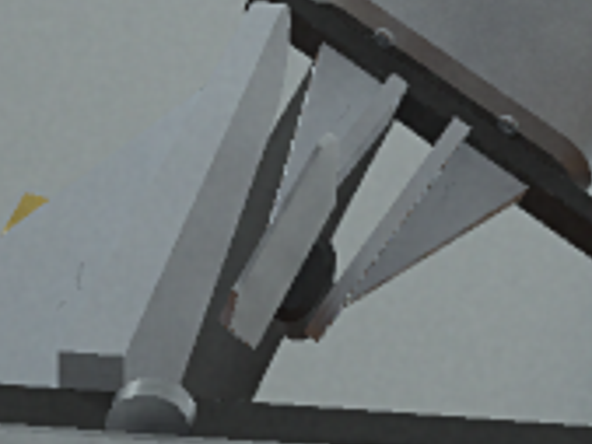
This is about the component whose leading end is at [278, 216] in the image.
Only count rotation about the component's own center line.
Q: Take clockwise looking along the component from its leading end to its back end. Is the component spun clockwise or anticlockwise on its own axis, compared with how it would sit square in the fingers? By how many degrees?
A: Anticlockwise, 7.0°
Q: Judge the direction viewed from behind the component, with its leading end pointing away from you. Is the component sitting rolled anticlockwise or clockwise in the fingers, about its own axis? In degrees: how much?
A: Clockwise, 7.0°
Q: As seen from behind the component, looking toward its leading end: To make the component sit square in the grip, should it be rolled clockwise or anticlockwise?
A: Anticlockwise
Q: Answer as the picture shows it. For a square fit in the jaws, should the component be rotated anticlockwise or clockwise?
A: Clockwise
